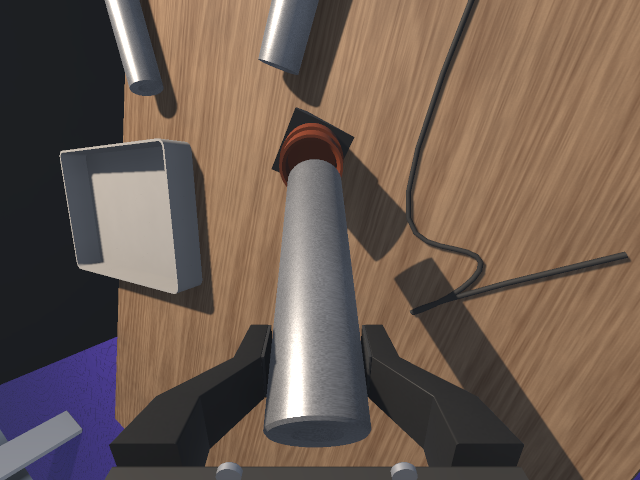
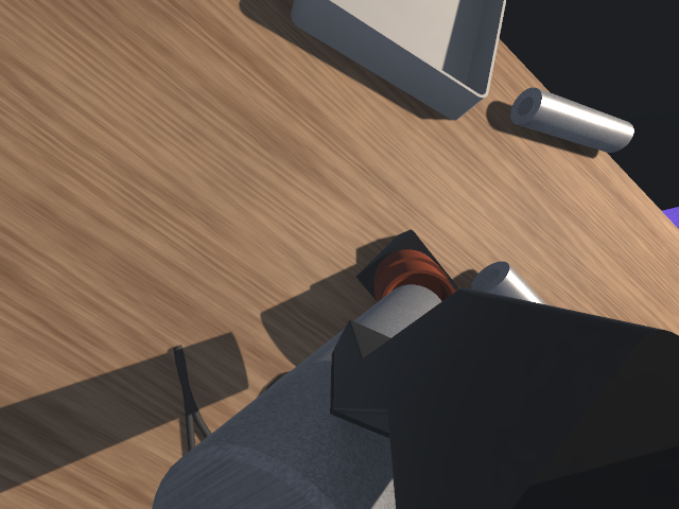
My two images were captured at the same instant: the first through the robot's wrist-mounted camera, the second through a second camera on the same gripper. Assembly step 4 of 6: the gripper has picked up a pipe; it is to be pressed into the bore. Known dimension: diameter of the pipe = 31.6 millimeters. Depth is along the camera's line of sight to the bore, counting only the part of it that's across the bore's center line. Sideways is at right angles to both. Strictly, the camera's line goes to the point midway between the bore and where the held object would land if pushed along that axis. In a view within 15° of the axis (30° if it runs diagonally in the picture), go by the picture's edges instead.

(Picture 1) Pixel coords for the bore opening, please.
(311, 167)

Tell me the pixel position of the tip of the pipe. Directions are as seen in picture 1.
(314, 183)

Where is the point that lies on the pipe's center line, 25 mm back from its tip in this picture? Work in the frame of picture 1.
(314, 210)

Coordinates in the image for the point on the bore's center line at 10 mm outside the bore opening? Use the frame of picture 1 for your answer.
(310, 171)

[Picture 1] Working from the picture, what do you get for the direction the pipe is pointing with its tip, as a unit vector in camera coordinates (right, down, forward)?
[-0.01, -0.70, 0.71]

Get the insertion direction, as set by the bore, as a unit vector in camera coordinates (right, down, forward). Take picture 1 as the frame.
[0.00, -0.44, 0.90]

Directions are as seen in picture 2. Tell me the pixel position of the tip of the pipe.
(412, 317)

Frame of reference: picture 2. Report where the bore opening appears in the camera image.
(419, 307)

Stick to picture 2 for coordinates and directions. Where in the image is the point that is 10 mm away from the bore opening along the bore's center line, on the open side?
(422, 314)

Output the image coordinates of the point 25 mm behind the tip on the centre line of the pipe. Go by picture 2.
(403, 331)

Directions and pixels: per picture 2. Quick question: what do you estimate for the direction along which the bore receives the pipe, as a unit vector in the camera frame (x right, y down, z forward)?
[0.08, -0.19, 0.98]

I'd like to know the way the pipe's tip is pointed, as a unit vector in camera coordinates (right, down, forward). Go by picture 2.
[0.36, -0.05, 0.93]

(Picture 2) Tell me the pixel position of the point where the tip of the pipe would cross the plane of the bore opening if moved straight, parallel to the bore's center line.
(408, 306)

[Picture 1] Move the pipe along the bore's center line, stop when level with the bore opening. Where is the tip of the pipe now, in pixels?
(314, 176)

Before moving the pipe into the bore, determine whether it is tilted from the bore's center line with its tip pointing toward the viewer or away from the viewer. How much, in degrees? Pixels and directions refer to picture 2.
away, 14.1 degrees

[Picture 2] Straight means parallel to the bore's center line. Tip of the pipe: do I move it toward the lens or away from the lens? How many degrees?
Toward the lens, 14.1°

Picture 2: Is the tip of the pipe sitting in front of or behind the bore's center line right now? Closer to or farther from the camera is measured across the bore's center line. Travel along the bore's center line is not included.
in front

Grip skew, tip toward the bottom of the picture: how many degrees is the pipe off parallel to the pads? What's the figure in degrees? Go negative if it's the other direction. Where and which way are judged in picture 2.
-0.7

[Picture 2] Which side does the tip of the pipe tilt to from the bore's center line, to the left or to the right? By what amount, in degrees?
right, 11.8 degrees

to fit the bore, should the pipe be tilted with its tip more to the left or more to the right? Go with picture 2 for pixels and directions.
left

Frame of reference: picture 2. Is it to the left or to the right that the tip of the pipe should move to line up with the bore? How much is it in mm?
right, 5.1 mm

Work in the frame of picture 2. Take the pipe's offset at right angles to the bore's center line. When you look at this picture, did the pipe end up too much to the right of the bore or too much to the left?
left
